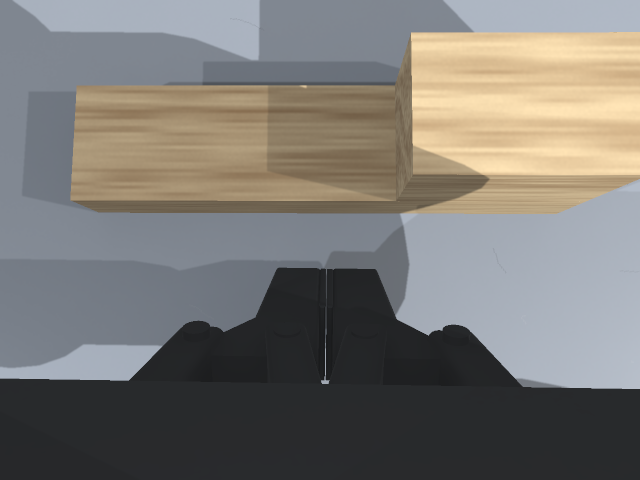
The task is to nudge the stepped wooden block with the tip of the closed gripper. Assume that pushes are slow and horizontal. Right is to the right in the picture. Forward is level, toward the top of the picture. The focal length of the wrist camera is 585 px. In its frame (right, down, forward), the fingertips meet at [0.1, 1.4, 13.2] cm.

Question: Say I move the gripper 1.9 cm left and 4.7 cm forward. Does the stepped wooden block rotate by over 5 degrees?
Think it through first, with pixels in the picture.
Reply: The push goes from [326, 302] to [247, 102].
In the picture, it goes mostly up.
The center of mass is at [384, 143]. Projected to the push's height, it's at [381, 152].
The push's line passes left of the center of mass.
Pushing up, left of the center of mass, turns it clockwise.
Answer: Yes

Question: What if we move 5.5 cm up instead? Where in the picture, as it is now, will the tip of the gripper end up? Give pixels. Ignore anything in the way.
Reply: [326, 296]

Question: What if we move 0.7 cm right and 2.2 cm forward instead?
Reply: [357, 205]

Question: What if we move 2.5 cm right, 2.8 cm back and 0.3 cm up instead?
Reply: [441, 434]

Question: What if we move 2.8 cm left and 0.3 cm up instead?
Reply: [201, 302]

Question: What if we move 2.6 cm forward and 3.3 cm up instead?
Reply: [326, 151]

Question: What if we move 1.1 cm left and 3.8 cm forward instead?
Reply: [280, 140]
